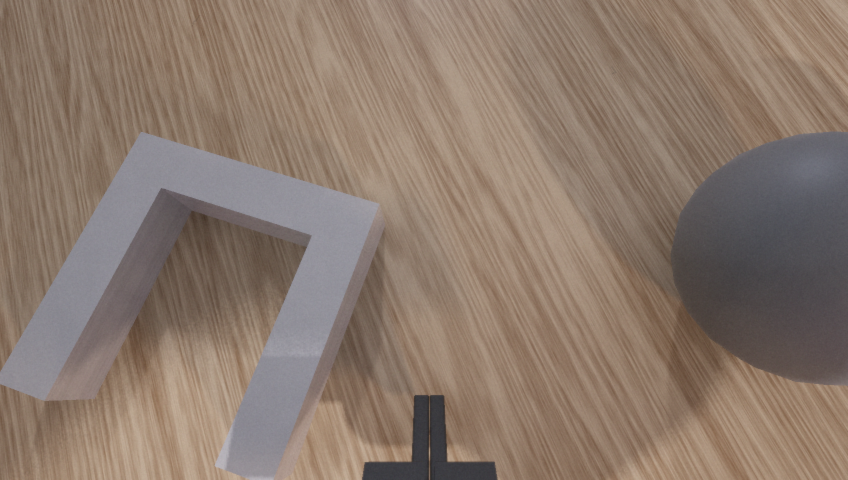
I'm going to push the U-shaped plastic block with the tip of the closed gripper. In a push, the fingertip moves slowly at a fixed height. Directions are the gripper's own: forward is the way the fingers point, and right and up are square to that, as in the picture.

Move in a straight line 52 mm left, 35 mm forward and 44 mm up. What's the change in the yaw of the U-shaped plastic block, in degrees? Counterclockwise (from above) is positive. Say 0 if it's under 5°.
17

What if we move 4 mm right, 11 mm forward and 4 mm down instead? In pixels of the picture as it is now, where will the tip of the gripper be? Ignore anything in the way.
(441, 402)

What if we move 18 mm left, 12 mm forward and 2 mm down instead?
(377, 397)

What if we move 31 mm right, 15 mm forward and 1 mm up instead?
(521, 382)

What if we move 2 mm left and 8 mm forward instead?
(424, 401)

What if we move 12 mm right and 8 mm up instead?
(469, 397)
